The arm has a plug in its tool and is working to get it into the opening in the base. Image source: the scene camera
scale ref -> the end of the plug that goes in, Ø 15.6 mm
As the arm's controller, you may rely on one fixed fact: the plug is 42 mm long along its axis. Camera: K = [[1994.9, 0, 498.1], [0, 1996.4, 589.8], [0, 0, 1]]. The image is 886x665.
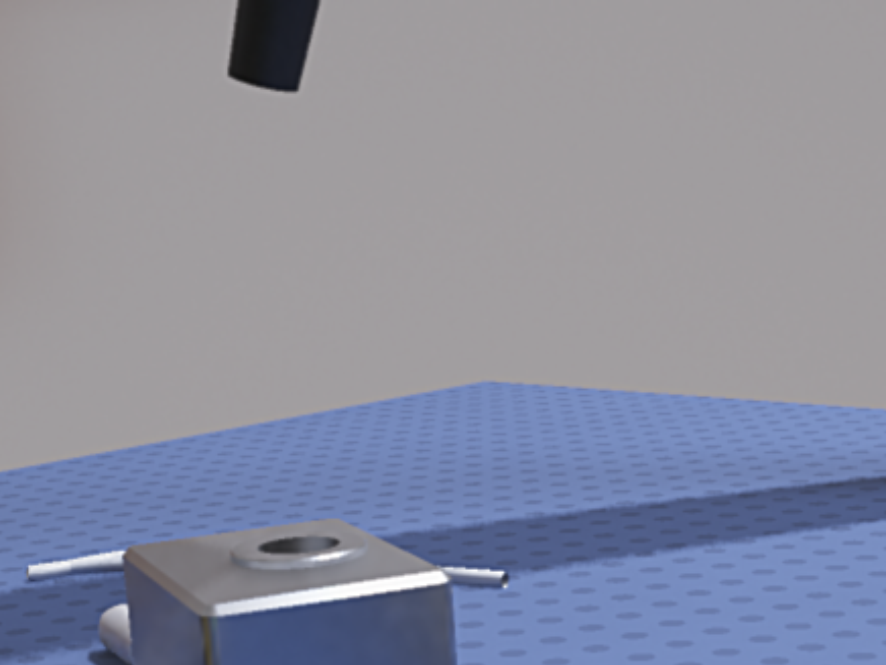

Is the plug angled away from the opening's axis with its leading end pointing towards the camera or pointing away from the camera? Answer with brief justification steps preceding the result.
If it were straight, the plug would be seen about 91° from end-on
It's seen about 81° from end-on
Its rear end leans 91 - 81 = 10° towards the camera, so its leading end points away from the camera
Answer: Away

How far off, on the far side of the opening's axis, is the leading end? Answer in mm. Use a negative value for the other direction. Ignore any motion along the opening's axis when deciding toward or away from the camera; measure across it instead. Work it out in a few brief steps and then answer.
Leading end at (263, 82), opening at (298, 545)
Gap along the axis ≈ 89.4 mm
Pushed straight in, it lands at (300, 542)
Its miss has a component of 2.4 px away from the camera
Scale that way ≈ 1.01 px/mm
Offset = 2.4 / 1.01 = 2.4 mm
Answer: 2.4
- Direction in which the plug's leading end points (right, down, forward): [-0.23, 0.90, 0.37]
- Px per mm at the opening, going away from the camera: 1.0
